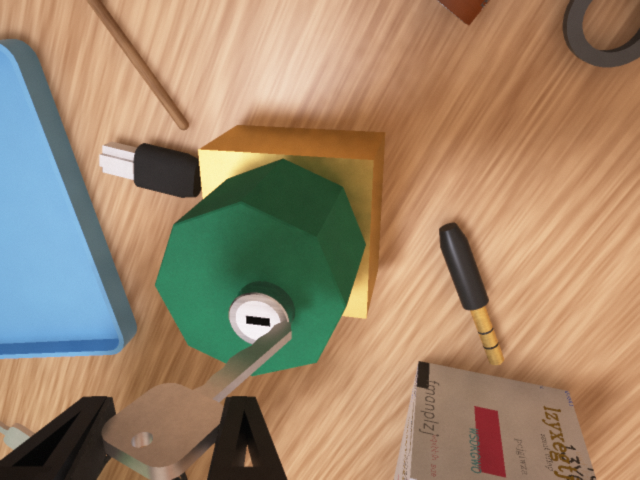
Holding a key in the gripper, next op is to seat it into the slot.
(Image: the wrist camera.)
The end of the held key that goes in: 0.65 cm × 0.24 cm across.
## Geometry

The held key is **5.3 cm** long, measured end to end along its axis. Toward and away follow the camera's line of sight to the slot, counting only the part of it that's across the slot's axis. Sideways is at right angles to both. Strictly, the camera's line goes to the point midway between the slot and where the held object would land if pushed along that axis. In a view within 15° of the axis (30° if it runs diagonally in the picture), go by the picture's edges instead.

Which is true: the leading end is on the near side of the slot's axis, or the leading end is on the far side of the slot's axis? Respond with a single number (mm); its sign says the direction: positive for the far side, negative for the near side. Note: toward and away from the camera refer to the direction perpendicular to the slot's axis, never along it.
-4.2
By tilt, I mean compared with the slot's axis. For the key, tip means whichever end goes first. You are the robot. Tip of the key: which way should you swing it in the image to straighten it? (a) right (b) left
b
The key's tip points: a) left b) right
b
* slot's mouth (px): (258, 321)
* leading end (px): (287, 325)
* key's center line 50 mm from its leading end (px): (138, 450)
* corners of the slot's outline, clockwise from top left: (245, 315), (270, 318), (270, 326), (246, 323)
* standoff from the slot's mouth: 1.4 mm
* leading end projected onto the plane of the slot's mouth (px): (288, 322)
